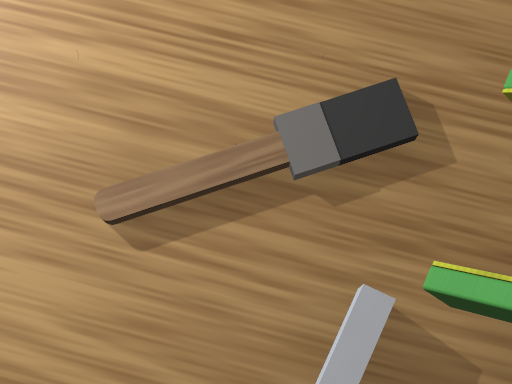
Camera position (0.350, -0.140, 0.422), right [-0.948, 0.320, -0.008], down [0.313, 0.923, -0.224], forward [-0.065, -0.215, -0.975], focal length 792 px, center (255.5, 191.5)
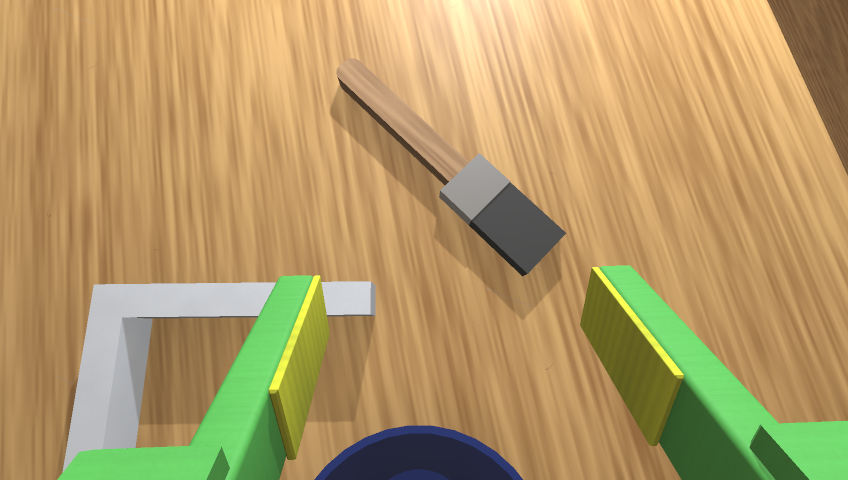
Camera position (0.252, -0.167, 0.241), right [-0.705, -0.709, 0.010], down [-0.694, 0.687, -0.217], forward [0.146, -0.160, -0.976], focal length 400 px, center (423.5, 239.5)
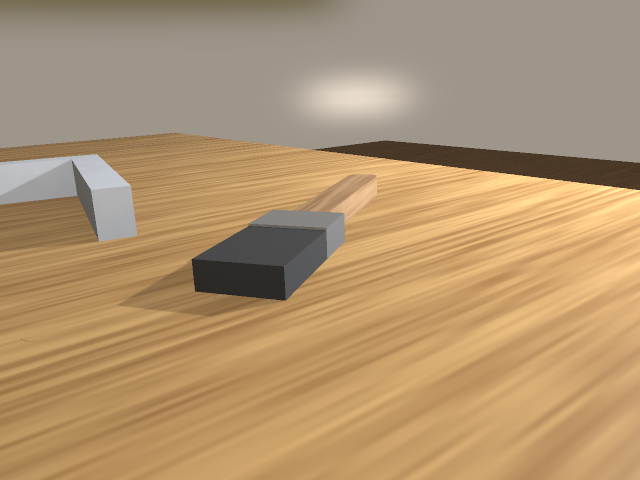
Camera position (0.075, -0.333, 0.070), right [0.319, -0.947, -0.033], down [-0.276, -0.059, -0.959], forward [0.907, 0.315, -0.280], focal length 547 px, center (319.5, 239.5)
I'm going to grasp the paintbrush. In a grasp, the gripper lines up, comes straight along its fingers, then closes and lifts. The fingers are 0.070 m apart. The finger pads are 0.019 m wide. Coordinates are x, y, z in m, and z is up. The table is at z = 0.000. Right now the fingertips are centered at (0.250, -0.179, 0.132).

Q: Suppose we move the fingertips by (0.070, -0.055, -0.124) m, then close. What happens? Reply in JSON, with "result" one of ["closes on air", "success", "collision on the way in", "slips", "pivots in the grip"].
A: {"result": "collision on the way in"}
